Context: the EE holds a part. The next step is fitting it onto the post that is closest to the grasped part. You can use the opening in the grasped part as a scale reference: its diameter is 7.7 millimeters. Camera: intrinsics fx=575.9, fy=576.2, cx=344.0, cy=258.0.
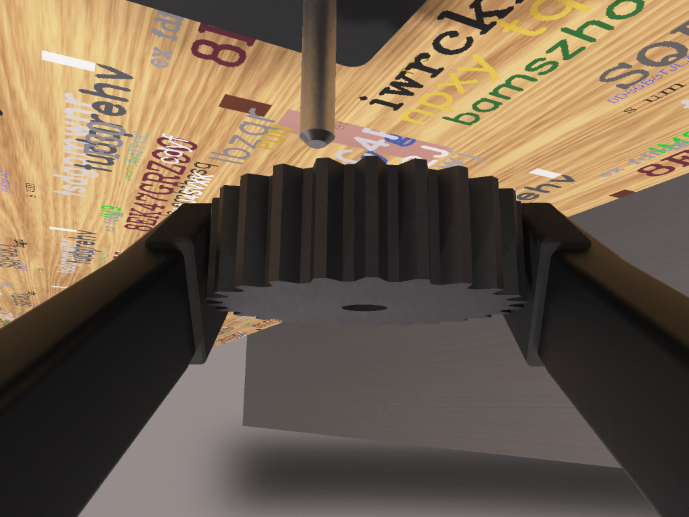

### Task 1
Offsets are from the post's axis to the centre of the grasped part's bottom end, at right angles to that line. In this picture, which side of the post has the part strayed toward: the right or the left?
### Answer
It has strayed toward the right.
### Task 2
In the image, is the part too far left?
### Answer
No
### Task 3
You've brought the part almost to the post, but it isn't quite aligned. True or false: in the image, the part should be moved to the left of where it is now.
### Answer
True
